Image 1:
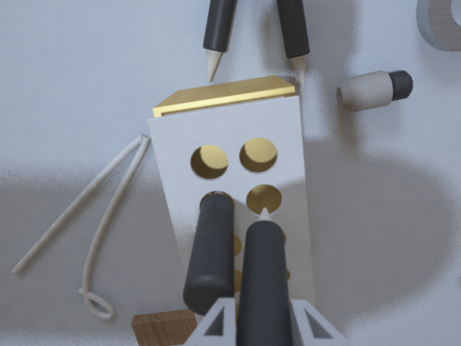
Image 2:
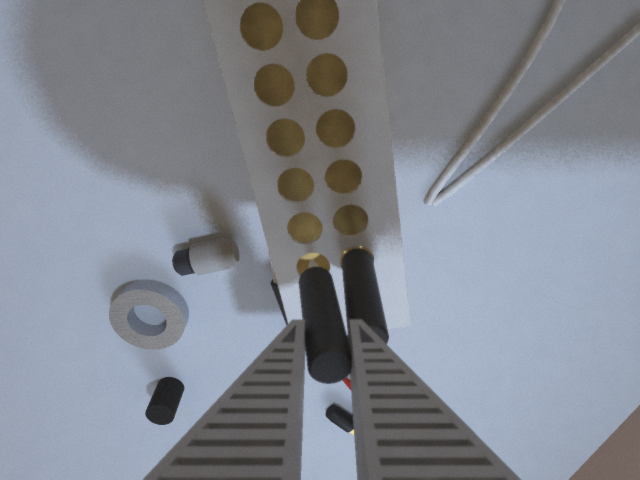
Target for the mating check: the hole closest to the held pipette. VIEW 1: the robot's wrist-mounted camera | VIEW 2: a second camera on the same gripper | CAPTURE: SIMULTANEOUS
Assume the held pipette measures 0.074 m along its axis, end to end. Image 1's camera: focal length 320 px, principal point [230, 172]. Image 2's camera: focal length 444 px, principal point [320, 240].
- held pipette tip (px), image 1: [265, 209]
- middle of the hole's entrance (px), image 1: [264, 201]
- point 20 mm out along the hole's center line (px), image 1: [269, 224]
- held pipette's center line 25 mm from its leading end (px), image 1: [264, 244]
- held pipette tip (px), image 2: [312, 260]
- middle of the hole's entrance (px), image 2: [313, 267]
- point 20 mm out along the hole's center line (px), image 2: [312, 291]
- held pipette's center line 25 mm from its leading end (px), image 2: [316, 287]
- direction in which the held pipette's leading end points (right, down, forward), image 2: [-0.09, -0.40, 0.91]
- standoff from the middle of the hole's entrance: 0 mm
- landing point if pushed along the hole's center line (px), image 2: [312, 260]
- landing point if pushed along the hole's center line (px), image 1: [265, 209]
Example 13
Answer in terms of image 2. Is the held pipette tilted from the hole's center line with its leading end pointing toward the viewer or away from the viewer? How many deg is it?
4 deg away
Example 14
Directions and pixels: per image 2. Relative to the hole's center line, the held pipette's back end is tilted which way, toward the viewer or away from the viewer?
toward
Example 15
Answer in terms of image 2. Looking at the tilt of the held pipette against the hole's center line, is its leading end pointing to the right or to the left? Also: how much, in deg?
5 deg left
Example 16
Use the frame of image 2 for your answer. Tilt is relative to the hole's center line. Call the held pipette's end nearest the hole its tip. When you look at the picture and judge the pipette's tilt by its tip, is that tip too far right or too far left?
The tip is too far left.
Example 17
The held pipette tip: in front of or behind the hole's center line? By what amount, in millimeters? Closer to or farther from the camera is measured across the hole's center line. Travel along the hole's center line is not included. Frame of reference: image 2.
4 mm in front
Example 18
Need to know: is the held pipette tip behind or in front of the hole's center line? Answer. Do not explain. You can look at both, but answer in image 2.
in front
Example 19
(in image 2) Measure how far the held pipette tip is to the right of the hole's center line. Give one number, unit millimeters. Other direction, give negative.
-1
